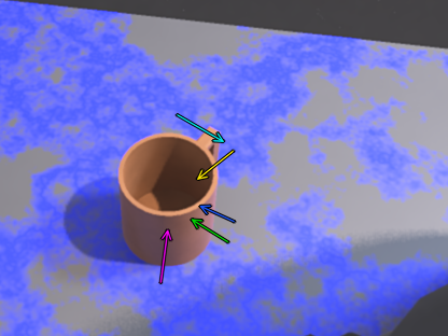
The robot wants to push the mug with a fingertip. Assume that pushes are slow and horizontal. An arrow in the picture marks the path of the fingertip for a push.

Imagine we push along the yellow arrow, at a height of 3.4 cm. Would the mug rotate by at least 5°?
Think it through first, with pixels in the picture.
The push goes from [233, 151] to [198, 178].
In the picture, it goes mostly left.
The center of mass is at [172, 200].
The push's line passes through the center of mass.
Pushing left, through the center of mass, slides it with almost no turn.
Answer: No.
